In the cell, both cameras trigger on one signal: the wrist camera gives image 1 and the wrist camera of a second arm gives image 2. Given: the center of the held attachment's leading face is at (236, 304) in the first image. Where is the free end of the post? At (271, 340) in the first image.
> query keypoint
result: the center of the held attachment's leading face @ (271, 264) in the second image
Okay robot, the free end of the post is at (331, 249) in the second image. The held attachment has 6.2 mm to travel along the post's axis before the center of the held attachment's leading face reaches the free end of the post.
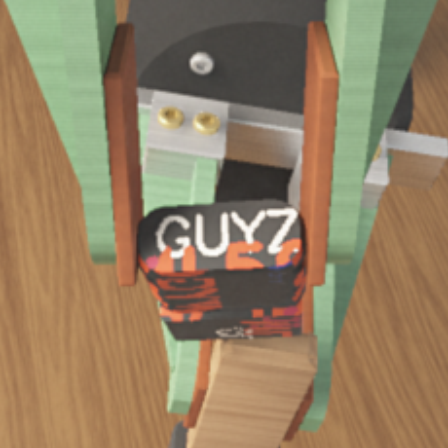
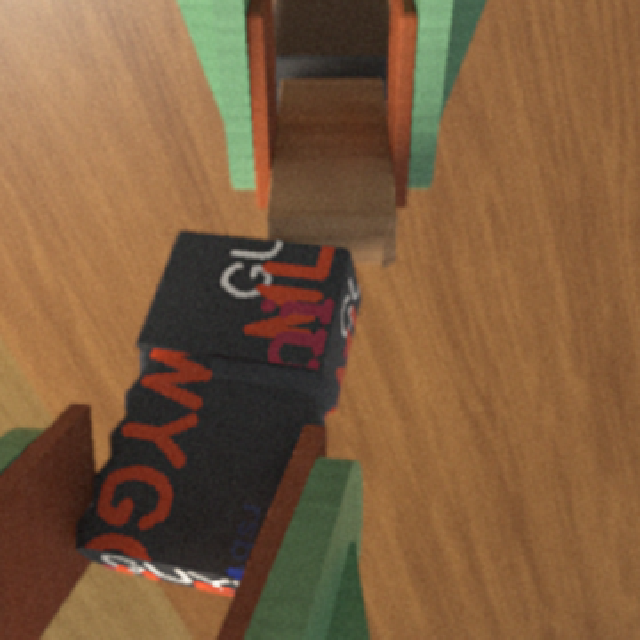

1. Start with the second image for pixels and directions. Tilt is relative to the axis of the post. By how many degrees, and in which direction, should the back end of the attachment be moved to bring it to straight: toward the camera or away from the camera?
22°, toward the camera

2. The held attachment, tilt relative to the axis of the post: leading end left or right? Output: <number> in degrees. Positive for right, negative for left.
11

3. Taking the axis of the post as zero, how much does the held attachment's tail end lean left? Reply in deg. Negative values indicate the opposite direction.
11

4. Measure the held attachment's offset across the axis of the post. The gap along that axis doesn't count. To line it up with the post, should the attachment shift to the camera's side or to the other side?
the other side

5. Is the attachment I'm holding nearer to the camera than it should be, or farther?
It's nearer than it should be.

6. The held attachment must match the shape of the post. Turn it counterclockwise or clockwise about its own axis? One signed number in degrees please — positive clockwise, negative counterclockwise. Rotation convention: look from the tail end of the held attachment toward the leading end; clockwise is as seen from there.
6

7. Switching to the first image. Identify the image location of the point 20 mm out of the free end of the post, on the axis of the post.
(298, 274)

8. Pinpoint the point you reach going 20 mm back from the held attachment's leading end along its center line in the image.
(228, 271)

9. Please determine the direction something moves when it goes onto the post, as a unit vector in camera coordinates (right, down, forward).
[-0.16, 0.59, 0.79]

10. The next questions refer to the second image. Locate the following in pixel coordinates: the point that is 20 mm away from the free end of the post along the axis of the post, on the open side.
(331, 354)

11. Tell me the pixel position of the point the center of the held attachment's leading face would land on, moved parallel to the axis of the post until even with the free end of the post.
(274, 235)

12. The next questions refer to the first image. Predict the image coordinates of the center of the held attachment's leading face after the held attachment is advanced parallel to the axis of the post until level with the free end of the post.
(230, 323)
